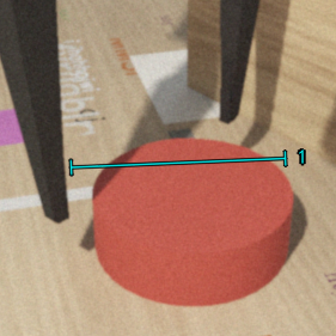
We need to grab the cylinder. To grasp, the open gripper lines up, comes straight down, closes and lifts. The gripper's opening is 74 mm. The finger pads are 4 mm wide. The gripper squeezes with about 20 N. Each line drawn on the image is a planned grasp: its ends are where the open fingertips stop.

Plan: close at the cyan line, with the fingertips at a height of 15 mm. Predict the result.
It slips out as the fingers close.
